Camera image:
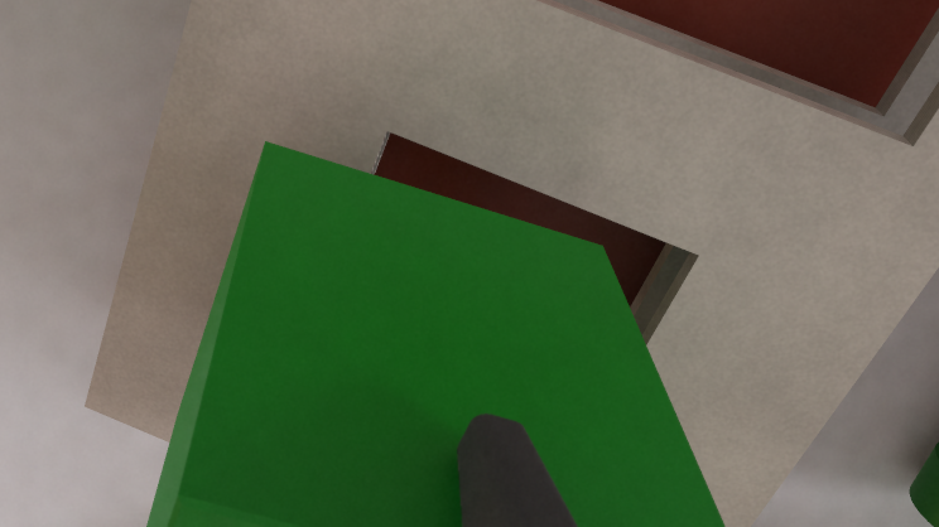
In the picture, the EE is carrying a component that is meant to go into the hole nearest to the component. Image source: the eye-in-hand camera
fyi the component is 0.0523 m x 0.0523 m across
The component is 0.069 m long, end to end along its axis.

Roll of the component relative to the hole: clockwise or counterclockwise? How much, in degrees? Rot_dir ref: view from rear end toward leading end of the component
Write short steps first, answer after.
Across its leading end, its midline runs from [218, 286] to [531, 376]
Matched to the hole, that would run from [218, 286] to [531, 376]
So it's rolled about 0°
Answer: 0°

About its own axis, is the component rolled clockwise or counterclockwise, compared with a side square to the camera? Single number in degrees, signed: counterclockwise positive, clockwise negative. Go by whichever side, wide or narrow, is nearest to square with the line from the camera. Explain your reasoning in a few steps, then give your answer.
Across its leading end, its midline runs from [218, 286] to [531, 376]
Square to the camera, that would run from [213, 333] to [545, 331]
So it's rolled about 20° clockwise
Answer: -20

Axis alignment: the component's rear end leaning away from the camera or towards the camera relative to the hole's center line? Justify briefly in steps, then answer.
If it were straight, the component would be seen about 33° from end-on
It's seen about 36° from end-on
Its rear end leans 36 - 33 = 3° away from the camera, so its leading end points towards the camera
Answer: Away

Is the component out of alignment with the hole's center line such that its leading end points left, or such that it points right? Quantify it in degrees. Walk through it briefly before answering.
Leading end at [378, 332]
30 mm back along its center line: [380, 468]
If it were straight, that would be at [337, 453]
The difference has a component of 45.1 px right
At about 7.77 px/mm, that's 45.1 / 7.77 = 5.8 mm
Its rear end leans asin(5.8 / 30) = 11° that way, so its leading end points left
Answer: Left, 11°

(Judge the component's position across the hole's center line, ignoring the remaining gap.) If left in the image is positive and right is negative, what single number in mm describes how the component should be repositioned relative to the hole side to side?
-15.6 mm

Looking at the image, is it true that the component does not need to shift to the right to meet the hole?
No

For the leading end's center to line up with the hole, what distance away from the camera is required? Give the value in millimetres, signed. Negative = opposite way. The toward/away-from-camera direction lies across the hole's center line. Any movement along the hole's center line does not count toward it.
+3.6

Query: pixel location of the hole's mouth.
[478, 323]

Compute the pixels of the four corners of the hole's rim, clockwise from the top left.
[386, 130], [699, 255], [560, 492], [290, 380]

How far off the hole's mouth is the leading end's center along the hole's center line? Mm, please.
16.5 mm

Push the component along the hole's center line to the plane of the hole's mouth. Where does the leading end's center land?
[395, 283]

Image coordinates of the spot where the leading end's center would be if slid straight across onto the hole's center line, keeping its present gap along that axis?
[470, 376]
